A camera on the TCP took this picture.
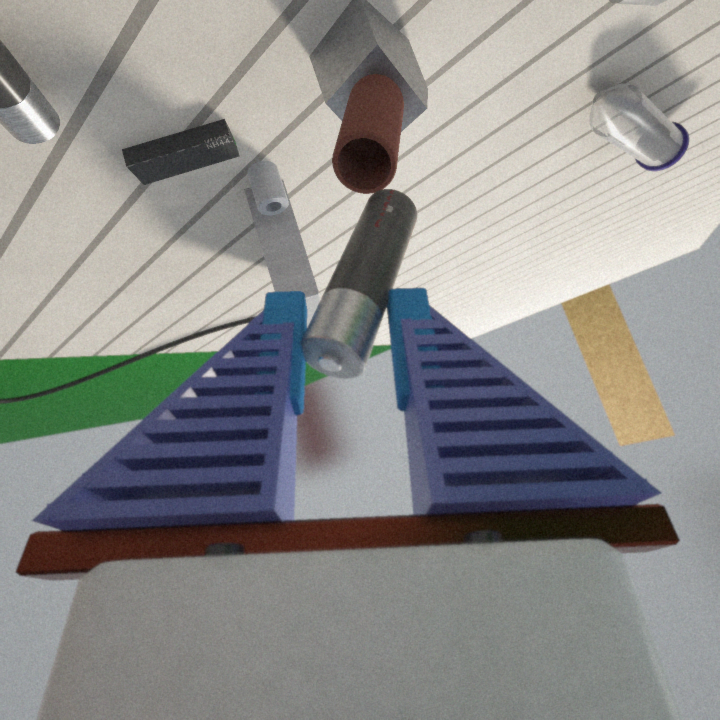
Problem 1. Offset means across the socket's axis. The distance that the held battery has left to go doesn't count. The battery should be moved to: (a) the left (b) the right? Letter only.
a
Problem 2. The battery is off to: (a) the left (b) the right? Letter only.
b
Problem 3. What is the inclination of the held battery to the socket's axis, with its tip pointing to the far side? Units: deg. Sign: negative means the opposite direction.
-1
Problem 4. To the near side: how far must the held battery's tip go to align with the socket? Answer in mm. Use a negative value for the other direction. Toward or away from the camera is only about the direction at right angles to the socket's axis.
3.8
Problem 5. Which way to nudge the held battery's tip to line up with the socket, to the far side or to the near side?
near side
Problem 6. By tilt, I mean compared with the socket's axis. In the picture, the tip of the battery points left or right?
right
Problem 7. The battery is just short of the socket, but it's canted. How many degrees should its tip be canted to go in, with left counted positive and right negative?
+10°
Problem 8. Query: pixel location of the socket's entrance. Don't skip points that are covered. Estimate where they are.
(364, 165)
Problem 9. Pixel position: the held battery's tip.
(391, 212)
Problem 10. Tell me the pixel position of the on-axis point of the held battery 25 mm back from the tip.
(365, 276)
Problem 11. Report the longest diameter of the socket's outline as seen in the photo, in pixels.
54
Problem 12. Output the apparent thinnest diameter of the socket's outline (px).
50
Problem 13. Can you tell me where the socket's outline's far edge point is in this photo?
(361, 189)
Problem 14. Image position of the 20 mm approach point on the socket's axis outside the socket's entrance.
(355, 209)
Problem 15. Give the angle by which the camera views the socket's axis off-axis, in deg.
31
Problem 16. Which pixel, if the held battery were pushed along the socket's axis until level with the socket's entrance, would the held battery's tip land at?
(395, 183)
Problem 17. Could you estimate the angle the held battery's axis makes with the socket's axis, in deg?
10
